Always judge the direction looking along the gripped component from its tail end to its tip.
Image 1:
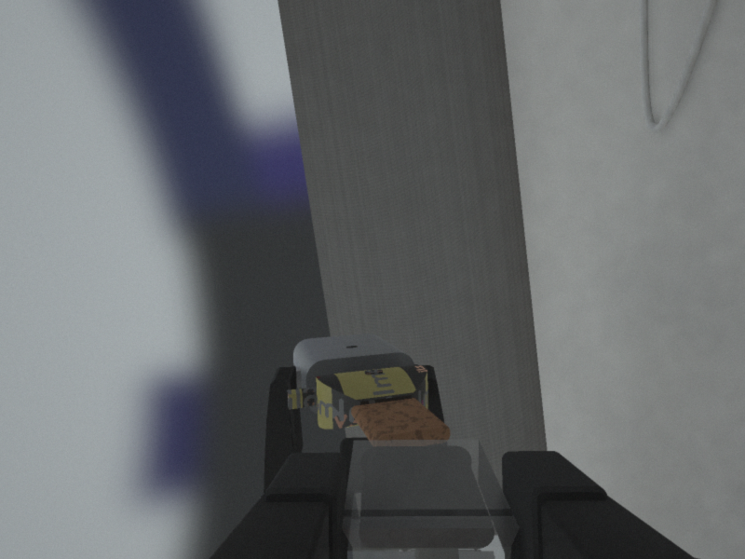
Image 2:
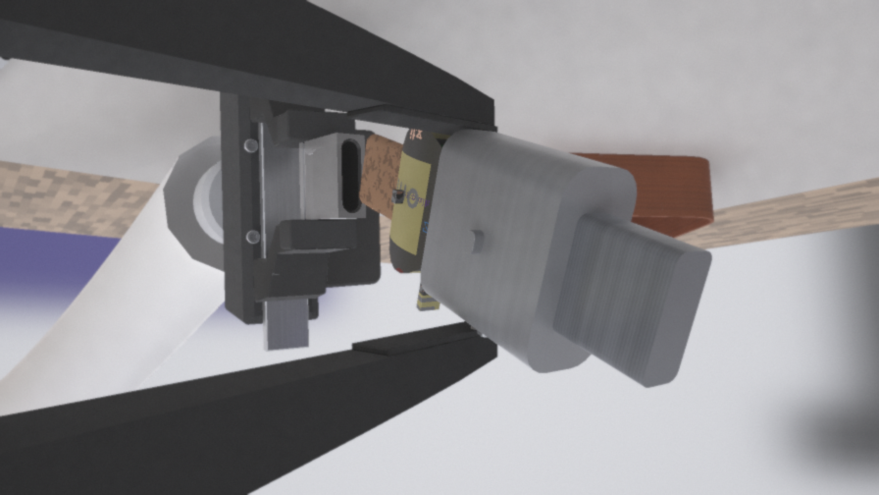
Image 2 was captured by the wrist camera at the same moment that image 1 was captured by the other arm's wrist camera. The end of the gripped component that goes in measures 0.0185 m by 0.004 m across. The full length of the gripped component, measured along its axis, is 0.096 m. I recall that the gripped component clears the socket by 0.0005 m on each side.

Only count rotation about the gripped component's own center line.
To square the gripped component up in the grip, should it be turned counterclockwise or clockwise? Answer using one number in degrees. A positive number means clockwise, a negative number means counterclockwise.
0
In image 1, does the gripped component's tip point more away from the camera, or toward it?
toward
